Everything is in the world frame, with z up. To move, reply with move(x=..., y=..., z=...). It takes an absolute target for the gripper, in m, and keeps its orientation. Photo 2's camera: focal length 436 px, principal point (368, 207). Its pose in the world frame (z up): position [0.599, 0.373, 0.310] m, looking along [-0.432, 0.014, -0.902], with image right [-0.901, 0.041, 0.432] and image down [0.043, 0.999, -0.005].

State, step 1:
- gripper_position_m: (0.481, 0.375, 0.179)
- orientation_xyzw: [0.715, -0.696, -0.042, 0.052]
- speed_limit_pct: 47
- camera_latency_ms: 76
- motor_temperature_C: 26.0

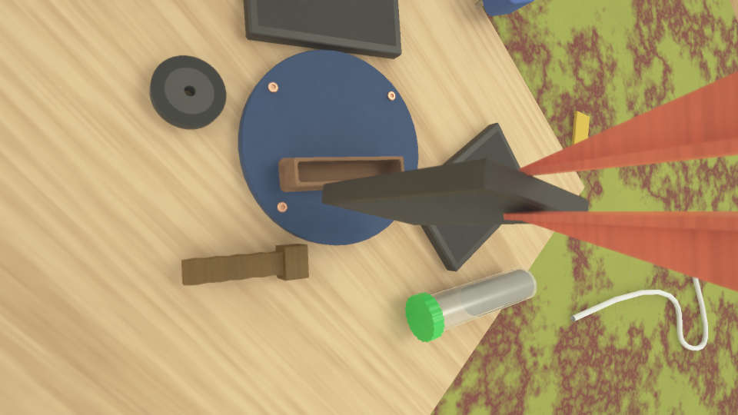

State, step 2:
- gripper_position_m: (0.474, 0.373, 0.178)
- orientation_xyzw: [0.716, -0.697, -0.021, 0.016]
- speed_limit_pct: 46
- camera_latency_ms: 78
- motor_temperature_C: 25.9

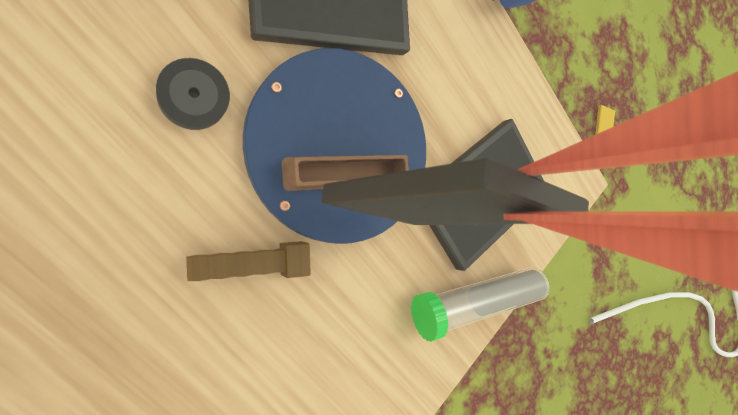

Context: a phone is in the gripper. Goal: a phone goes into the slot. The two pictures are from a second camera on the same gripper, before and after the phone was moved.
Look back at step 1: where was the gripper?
(0.481, 0.375, 0.179)
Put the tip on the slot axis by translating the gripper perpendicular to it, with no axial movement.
move(x=0.477, y=0.351, z=0.178)
